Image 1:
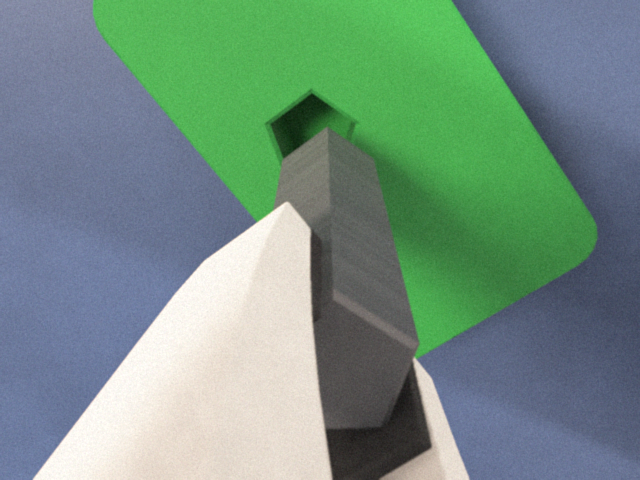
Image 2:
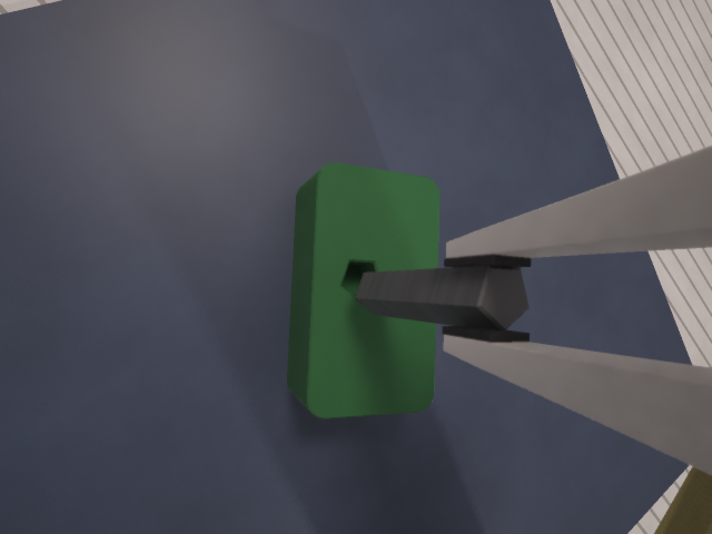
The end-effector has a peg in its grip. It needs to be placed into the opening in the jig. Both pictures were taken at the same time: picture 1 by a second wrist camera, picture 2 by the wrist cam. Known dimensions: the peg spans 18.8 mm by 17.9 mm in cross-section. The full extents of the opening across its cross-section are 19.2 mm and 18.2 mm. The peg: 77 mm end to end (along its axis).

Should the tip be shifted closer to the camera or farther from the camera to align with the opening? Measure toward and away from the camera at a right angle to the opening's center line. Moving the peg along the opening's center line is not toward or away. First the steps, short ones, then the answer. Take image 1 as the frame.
Image 1: tip at [328, 172], opening at [312, 138]
Image 2: tip at [374, 291], opening at [361, 279]
Let g be the gap along the axis, d the offset away from image 1's camera, and s the offset to the right in image 1
s ≈ 4.5 mm
In image 1 it looks 6.1 mm out along the axis: 0.29 g + 0.96 d - 0.05 s = 6.1
In image 2 it looks 5.1 mm out along the axis: 0.38 g - 0.72 d + 0.58 s = 5.1
Solving: g = 12.1 mm, d = 2.9 mm
So: closer

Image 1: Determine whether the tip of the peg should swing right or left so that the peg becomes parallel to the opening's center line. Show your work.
Tip at [328, 172]
50 mm back along its center line: [331, 270]
If it were straight, that would be at [313, 282]
The difference has a component of 15.4 px right
At about 6.87 px/mm, that's 15.4 / 6.87 = 2.2 mm
Its back end leans asin(2.2 / 50) = 3° that way, so its tip points left
So: right

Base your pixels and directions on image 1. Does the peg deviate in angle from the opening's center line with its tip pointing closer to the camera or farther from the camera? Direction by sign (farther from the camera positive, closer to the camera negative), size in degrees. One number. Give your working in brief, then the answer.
If it were straight, the peg would be seen about 19° from end-on
It's seen about 17° from end-on
Its back end leans 19 - 17 = 2° closer to the camera, so its tip points farther from the camera
So: 2

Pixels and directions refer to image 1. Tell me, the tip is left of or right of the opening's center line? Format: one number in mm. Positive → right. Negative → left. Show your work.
Tip at [328, 172], opening at [312, 138]
Gap along the axis ≈ 12.2 mm
Pushed straight in, it lands at [330, 154]
Its miss has a component of 20.1 px right
Scale that way ≈ 4.46 px/mm
Offset = 20.1 / 4.46 = 4.5 mm
So: 4.5

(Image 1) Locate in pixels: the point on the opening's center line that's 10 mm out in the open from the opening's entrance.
[309, 152]

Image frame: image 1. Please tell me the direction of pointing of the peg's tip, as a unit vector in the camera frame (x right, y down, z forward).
[0.00, -0.37, 0.93]

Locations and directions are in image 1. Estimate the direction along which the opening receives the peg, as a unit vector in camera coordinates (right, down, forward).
[0.05, -0.40, 0.91]

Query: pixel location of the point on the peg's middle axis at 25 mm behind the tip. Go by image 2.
[404, 292]

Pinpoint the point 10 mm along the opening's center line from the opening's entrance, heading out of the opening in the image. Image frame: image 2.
[370, 279]

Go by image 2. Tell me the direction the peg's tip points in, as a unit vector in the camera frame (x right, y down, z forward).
[-0.42, 0.04, 0.90]

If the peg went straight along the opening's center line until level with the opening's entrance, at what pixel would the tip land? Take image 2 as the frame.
[363, 291]

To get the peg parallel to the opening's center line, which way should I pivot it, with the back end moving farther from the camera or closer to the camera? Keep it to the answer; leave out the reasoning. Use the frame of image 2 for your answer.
closer

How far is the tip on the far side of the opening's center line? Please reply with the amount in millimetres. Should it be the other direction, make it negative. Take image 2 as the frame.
0.7
